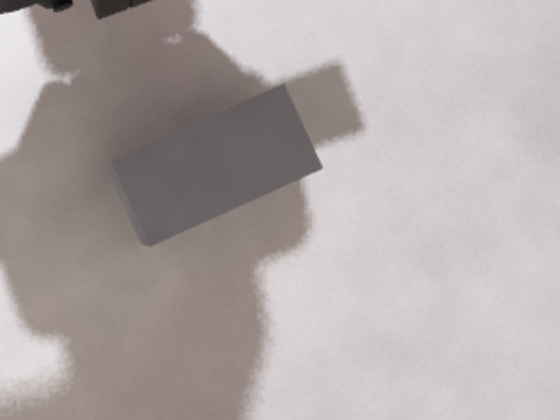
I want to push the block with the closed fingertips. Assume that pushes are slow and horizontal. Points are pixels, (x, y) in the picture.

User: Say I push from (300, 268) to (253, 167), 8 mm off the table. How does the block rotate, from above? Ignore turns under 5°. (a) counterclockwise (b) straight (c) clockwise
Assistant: a
